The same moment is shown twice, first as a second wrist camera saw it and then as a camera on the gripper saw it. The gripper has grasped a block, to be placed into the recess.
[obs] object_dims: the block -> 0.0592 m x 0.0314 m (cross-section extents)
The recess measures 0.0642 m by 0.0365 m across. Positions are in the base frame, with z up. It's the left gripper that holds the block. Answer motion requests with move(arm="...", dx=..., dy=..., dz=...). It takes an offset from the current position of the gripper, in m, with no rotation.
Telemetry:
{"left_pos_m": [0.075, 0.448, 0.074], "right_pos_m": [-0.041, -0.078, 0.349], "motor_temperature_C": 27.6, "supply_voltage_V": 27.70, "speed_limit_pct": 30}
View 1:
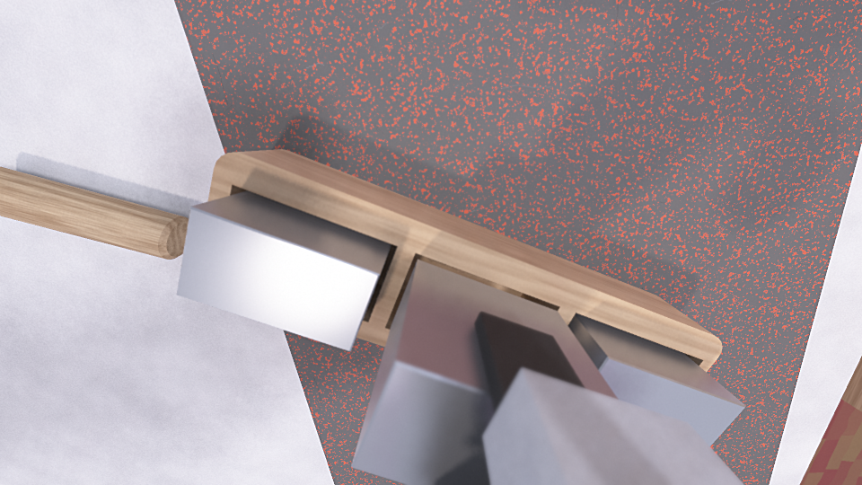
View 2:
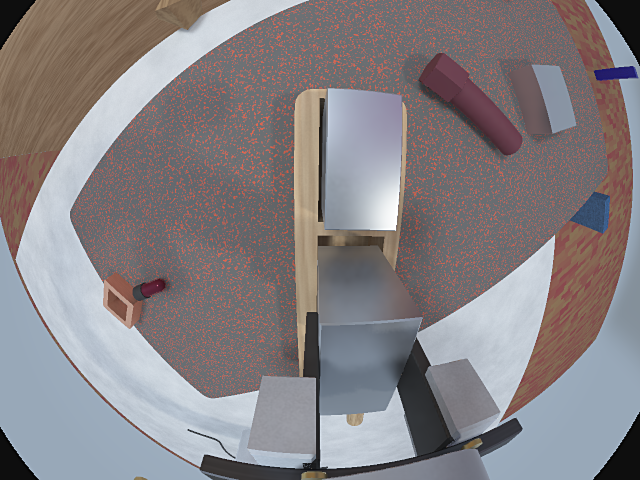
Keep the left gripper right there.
move(arm="left", dx=0.000, dy=0.000, dz=0.000)
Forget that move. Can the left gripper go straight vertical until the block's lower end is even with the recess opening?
move(arm="left", dx=0.000, dy=0.000, dz=-0.004)
